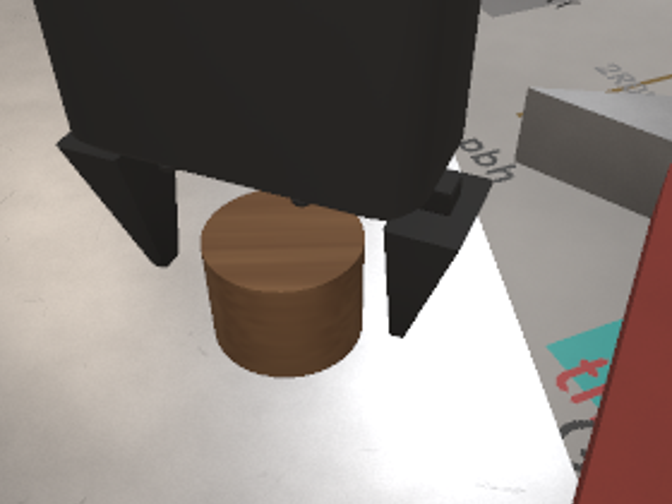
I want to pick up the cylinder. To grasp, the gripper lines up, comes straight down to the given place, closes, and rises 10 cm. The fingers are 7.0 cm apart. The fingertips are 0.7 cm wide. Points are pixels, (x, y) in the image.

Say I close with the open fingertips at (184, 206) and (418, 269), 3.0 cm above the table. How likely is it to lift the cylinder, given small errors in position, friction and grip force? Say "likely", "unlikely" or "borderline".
borderline
